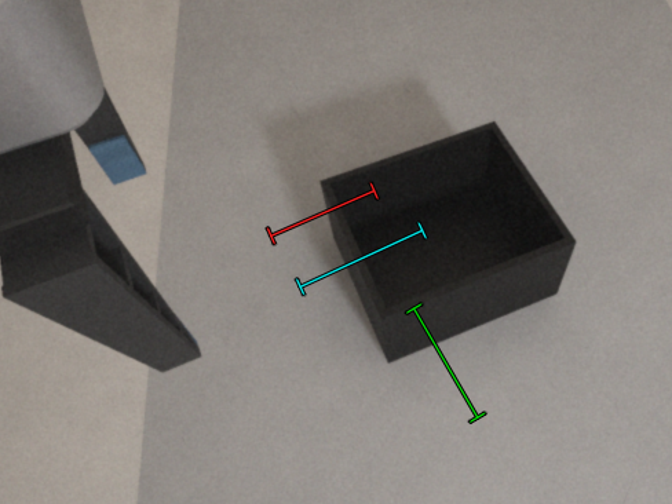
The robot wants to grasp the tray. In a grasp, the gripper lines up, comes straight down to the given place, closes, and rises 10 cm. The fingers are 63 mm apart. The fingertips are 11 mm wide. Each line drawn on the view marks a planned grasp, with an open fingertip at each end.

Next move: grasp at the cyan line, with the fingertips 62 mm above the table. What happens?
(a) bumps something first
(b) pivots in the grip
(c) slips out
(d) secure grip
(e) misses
e
